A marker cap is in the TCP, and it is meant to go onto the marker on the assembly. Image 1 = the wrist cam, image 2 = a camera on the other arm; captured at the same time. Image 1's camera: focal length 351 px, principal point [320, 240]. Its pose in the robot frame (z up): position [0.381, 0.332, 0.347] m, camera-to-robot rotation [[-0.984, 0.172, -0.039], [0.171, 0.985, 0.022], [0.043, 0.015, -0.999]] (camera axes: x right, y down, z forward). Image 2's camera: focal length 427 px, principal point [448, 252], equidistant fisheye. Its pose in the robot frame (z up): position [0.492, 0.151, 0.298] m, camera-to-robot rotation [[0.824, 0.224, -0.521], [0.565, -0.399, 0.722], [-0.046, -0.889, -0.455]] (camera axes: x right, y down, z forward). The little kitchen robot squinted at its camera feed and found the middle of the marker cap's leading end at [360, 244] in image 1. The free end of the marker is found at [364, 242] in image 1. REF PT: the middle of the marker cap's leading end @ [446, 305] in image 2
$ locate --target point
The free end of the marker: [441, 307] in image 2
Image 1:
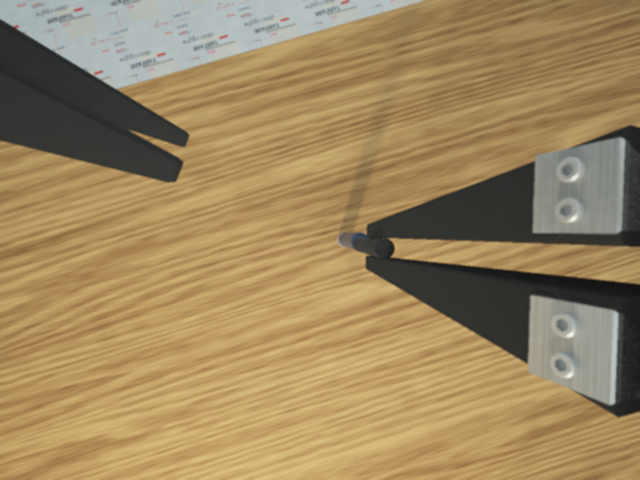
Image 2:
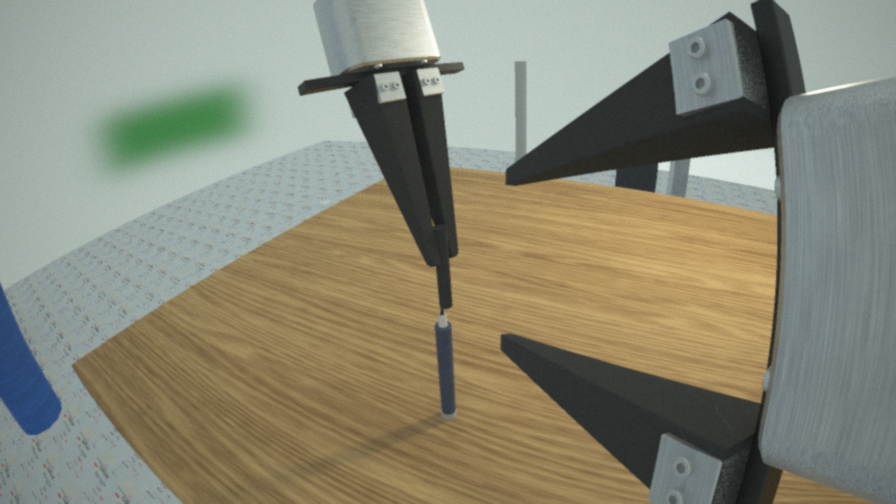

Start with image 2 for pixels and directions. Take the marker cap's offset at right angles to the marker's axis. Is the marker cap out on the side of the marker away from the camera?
No

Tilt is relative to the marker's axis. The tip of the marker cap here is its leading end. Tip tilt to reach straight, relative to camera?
2° away from the camera.

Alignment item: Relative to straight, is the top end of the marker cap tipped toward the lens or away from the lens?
The top end is tipped 2° away from the lens.

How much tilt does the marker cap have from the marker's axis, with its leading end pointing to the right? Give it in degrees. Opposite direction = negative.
1
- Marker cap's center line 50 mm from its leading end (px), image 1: [380, 247]
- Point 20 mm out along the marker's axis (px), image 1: [370, 242]
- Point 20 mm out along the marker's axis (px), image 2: [440, 282]
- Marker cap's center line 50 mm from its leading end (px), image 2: [440, 238]
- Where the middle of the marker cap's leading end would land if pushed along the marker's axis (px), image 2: [446, 307]
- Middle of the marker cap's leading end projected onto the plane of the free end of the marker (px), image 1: [359, 244]

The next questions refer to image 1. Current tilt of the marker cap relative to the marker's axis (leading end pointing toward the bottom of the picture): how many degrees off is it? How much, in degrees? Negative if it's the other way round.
0

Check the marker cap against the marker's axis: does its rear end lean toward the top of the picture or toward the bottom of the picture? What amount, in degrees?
0°

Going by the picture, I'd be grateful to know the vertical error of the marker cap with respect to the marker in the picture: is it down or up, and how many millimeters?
Down, 1 mm

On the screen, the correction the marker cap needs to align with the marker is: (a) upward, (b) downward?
(a) upward
